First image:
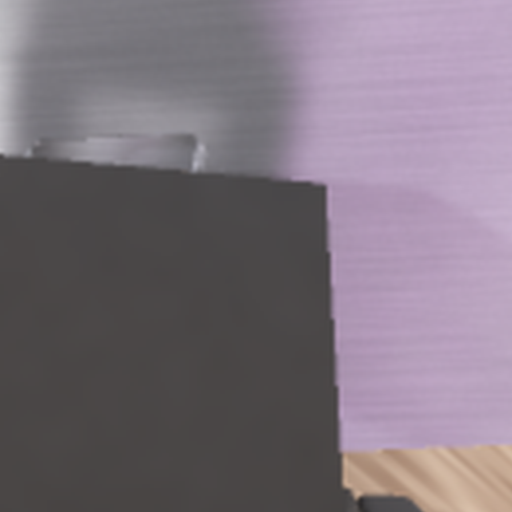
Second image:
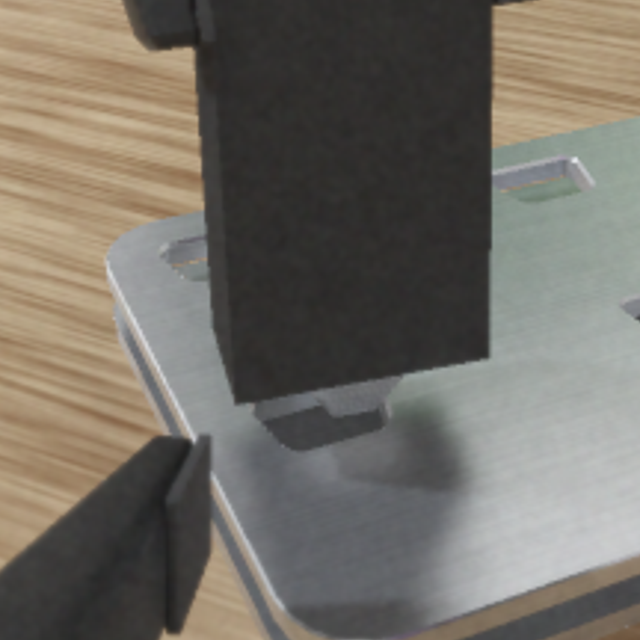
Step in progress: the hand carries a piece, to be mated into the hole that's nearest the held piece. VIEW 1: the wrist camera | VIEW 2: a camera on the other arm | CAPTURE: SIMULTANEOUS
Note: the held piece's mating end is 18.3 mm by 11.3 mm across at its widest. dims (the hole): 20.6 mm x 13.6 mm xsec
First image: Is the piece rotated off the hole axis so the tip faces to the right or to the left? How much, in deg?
right, 1 deg

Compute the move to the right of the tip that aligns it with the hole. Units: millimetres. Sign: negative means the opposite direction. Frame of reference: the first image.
-4.1

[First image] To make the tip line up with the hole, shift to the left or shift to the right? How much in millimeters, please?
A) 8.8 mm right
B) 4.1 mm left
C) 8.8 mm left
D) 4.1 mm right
B

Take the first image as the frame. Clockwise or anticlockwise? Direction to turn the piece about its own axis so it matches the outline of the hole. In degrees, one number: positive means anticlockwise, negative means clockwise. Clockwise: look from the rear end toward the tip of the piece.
9

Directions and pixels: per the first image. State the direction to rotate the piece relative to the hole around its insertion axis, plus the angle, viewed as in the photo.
counterclockwise, 9°

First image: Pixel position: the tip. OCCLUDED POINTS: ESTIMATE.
(150, 186)

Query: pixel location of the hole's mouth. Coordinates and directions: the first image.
(116, 189)

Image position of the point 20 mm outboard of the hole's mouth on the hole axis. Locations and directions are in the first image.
(115, 284)

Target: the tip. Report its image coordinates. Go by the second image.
(350, 401)

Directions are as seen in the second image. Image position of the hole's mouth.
(326, 410)

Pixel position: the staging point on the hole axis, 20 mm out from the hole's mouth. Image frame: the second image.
(323, 303)

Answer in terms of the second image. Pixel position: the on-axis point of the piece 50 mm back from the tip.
(341, 100)

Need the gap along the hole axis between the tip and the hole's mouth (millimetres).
0.2 mm

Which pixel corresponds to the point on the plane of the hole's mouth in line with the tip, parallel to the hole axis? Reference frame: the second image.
(350, 402)

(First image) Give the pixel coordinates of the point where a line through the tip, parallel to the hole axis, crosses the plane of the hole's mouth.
(150, 185)

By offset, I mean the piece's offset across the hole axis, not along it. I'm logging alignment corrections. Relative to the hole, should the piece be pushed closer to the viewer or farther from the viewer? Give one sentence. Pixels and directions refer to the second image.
It should be pushed closer to the viewer.

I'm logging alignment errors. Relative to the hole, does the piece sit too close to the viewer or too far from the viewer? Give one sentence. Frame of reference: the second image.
It sits too far from the viewer.
